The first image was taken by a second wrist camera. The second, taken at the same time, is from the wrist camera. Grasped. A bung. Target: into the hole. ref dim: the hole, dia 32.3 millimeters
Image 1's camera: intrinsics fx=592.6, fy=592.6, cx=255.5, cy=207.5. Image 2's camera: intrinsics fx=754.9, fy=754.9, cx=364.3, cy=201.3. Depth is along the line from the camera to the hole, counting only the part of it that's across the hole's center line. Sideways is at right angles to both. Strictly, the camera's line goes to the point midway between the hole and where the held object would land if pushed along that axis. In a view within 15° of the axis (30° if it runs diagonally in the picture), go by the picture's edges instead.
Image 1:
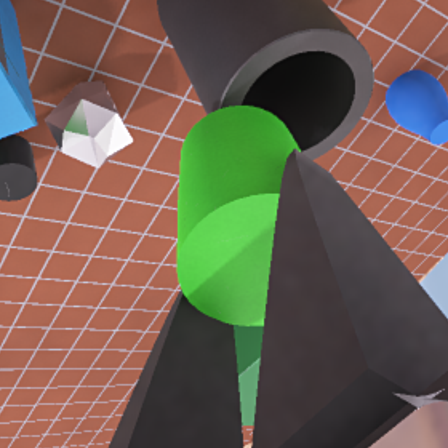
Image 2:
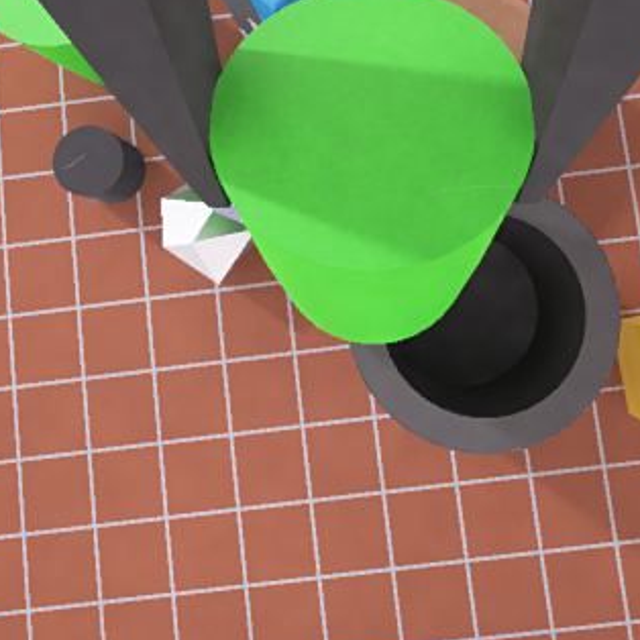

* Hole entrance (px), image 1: [298, 107]
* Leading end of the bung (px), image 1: [238, 157]
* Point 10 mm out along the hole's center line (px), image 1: [314, 131]
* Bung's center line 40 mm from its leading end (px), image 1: [263, 262]
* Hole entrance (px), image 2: [482, 313]
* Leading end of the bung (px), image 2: [373, 251]
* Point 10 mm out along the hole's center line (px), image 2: [490, 315]
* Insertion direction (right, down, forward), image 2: [0.04, 0.12, 0.99]
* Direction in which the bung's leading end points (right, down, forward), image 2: [0.01, 0.40, 0.92]
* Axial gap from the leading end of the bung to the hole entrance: 0.56 cm
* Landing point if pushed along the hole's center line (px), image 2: [374, 253]
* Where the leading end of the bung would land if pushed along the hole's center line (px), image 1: [230, 143]
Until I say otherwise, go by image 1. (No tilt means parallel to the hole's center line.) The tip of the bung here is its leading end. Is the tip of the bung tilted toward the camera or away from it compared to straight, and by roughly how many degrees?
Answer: Away from the camera, 16°
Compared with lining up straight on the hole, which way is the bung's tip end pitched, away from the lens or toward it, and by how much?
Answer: Away from the lens, 16°
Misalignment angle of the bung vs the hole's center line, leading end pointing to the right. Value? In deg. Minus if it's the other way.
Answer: 6
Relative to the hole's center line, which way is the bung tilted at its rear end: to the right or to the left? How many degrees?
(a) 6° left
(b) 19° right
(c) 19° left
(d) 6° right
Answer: a
